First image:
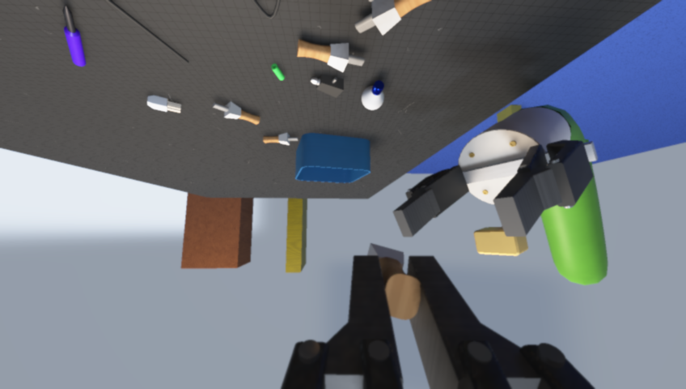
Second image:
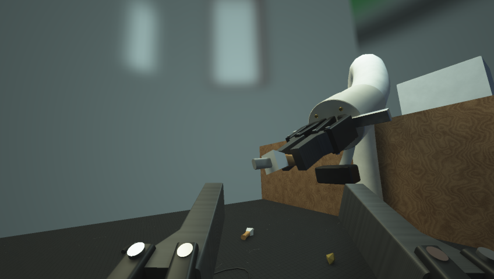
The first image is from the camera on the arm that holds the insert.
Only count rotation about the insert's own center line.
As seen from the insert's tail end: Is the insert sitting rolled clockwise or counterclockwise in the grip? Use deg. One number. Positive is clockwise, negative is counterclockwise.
15
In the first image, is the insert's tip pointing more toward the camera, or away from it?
Away
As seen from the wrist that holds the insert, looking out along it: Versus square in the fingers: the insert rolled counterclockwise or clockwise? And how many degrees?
15° clockwise
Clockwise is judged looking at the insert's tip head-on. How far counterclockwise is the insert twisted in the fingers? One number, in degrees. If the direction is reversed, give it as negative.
15
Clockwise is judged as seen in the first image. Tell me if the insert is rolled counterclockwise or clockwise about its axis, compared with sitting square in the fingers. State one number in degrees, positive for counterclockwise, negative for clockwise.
-15
